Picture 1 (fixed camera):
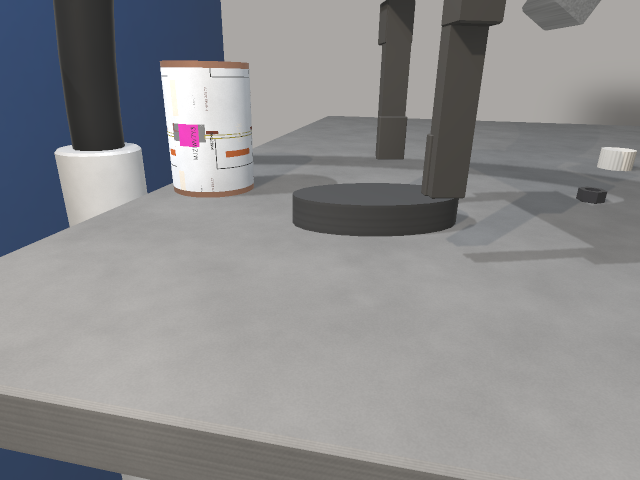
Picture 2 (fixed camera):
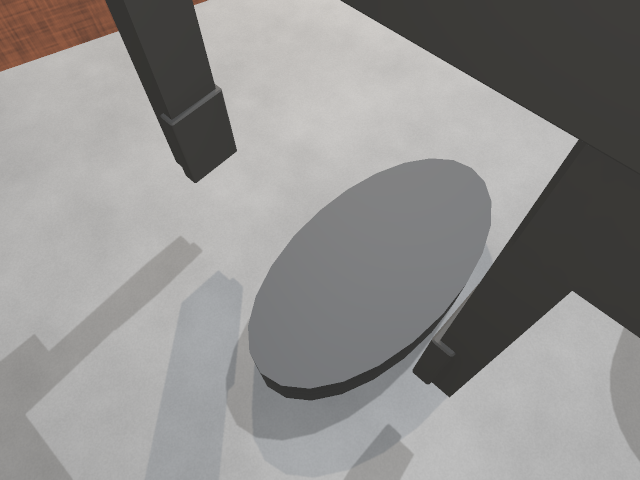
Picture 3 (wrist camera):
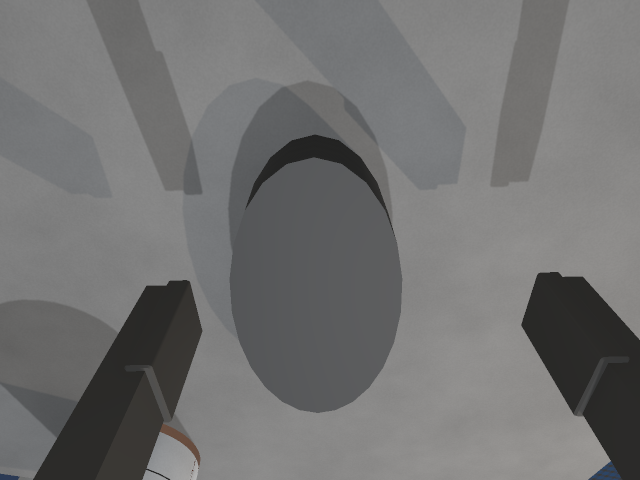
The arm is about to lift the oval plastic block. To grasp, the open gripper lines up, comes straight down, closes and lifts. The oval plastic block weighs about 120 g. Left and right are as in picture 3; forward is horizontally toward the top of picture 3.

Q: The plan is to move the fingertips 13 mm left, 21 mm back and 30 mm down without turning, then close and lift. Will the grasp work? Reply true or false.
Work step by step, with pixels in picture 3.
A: Open fingertips: [193, 297] and [448, 291]
Their height above the table: 9 mm
Way in: clear.
The fingers overlap it by 12 mm from their tips.
Width at the pads: 62 mm
Once gripped, the pads press on it head-on.
Weight: about 120 g
Center of mass: [316, 293], 1 mm horizontally from the middle of where it's gripped
The pads can hold that.
Answer: true
